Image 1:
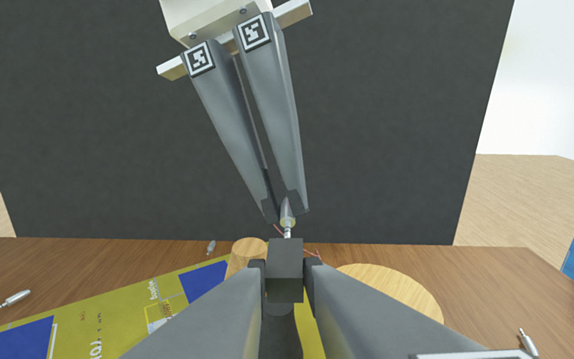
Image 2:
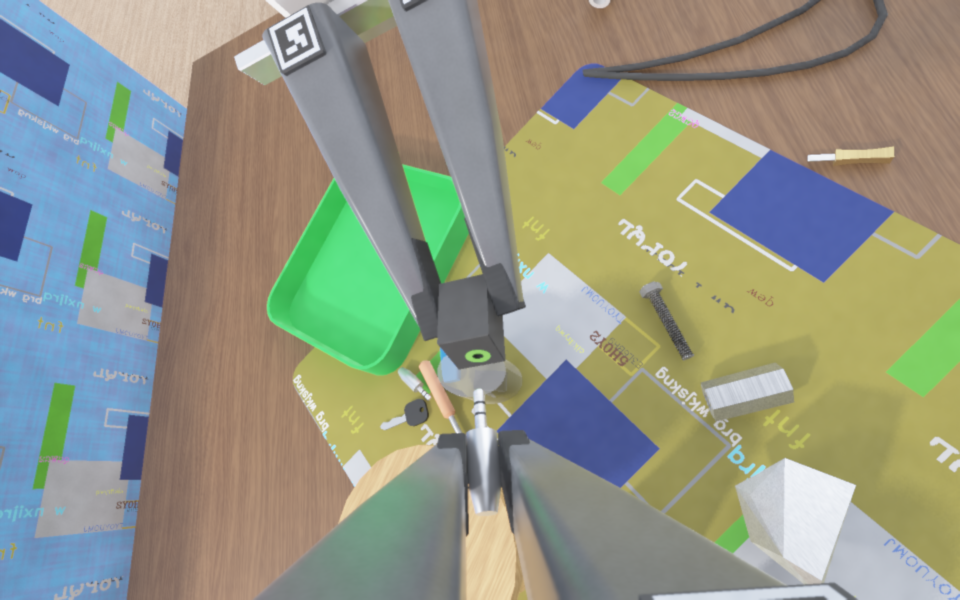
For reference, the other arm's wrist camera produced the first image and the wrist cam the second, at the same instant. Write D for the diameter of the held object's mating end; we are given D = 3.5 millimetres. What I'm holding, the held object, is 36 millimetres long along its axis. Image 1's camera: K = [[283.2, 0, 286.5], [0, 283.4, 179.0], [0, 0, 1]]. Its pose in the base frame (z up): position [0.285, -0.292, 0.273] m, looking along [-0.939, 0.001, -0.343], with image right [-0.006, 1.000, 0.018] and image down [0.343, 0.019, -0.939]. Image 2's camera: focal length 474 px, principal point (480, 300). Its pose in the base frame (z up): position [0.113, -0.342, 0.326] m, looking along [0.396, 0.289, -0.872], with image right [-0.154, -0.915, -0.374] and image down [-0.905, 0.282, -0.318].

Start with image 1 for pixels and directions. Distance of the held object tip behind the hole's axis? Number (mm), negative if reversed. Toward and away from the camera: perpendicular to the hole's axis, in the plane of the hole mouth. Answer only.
1
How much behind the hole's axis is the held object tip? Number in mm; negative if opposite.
1
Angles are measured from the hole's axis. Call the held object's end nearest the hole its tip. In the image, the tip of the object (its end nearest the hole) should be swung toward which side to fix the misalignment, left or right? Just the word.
left
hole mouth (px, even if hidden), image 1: (285, 253)
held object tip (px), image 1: (287, 239)
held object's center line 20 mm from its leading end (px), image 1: (287, 216)
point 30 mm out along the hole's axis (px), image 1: (288, 215)
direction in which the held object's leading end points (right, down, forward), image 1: [-0.02, 0.54, -0.84]
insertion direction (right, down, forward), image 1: [-0.05, 0.56, -0.83]
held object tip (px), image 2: (478, 390)
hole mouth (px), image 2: (477, 356)
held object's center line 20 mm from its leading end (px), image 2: (482, 453)
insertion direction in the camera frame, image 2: [-0.02, -0.81, 0.58]
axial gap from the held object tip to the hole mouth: 12 mm
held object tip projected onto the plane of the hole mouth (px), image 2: (478, 358)
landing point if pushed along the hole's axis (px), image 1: (286, 255)
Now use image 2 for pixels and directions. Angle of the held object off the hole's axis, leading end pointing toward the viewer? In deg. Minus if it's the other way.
0.2
